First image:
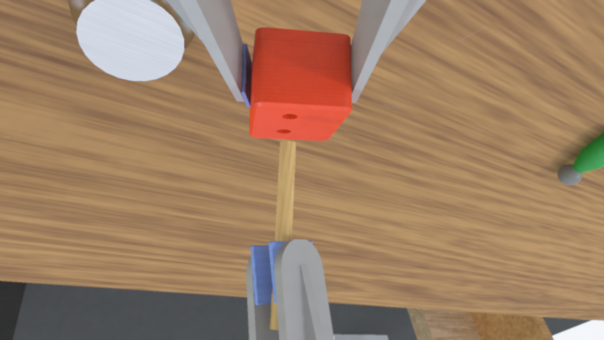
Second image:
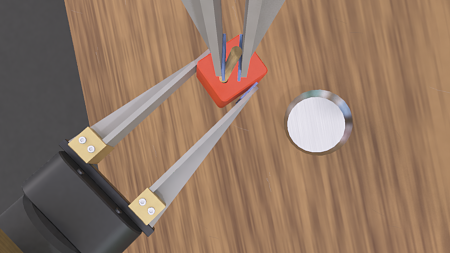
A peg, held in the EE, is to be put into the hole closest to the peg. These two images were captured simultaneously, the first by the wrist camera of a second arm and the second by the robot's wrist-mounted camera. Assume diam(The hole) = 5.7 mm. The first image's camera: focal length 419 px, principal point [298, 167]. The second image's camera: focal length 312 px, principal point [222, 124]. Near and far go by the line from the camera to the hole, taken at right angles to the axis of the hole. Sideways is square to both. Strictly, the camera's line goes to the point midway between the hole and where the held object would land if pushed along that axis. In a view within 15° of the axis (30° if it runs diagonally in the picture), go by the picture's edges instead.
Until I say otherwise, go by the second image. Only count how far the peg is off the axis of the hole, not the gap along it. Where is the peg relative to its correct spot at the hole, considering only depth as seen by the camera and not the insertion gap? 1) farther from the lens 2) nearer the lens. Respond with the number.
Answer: 2
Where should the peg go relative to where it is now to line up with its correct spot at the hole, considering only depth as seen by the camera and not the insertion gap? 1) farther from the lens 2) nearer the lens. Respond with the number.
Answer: 1
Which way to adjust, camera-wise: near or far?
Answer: Far.
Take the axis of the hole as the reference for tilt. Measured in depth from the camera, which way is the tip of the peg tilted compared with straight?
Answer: Away from the camera
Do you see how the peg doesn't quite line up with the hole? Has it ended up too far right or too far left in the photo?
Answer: It's ended up too far left.
